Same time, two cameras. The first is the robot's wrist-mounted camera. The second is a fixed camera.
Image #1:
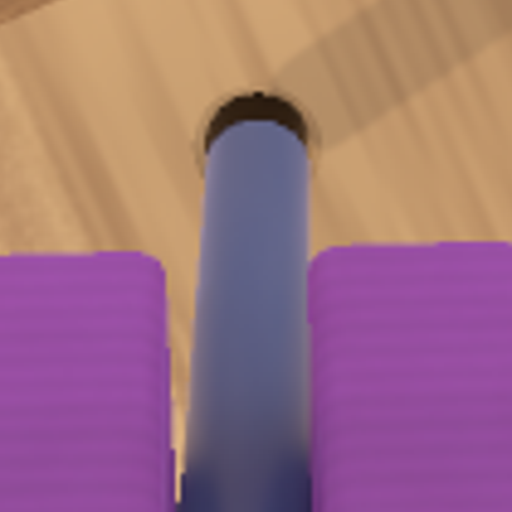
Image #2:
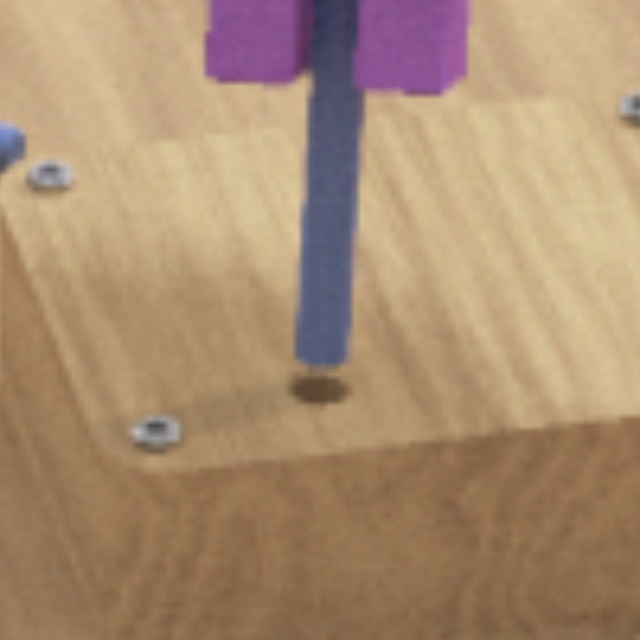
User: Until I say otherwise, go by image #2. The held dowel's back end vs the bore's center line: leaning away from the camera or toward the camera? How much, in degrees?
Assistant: 8° away
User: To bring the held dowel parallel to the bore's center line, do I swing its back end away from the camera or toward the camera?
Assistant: toward
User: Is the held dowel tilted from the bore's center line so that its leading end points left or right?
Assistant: left
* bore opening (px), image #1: (257, 146)
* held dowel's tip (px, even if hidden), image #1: (257, 163)
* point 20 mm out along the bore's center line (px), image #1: (255, 276)
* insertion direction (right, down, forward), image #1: [0.01, -0.15, 0.99]
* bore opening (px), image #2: (320, 385)
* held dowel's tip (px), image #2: (321, 359)
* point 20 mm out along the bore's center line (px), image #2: (325, 203)
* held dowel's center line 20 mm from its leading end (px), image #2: (332, 162)
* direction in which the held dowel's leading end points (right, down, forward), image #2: [-0.03, 0.85, 0.52]
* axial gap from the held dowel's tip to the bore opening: 2.9 mm
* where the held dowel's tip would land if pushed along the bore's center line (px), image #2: (320, 385)
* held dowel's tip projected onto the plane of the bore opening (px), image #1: (258, 146)
